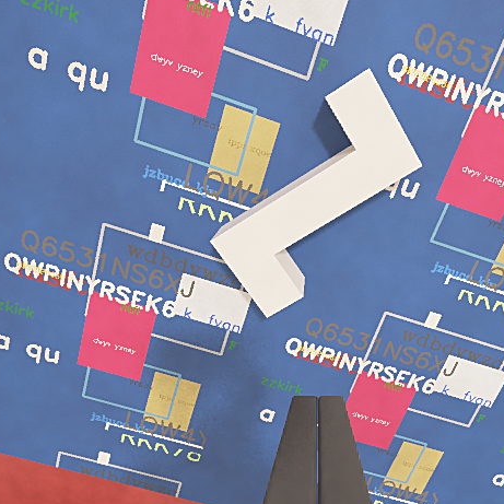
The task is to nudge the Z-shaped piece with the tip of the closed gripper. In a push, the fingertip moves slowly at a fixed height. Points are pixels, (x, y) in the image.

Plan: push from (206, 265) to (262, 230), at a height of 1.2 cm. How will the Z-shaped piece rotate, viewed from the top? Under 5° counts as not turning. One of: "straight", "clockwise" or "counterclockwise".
straight
